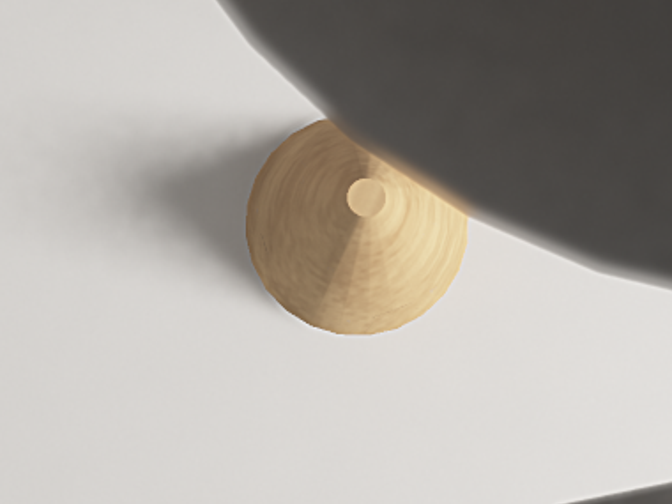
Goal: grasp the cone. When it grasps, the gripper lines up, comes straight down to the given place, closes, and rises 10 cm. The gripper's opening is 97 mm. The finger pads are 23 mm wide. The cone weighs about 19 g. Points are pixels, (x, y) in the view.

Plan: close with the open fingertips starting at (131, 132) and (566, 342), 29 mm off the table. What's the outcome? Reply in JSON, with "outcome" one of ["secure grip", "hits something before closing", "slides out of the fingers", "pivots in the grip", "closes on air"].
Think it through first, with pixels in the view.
Way in: clear.
The fingers overlap it by 16 mm from their tips.
Width at the pads: 21 mm
Once gripped, the pads press on it about 25° from head-on.
Weight: about 19 g
Center of mass: (359, 216), 2 mm horizontally from the middle of where it's gripped
The pads can hold that.
Answer: {"outcome": "secure grip"}
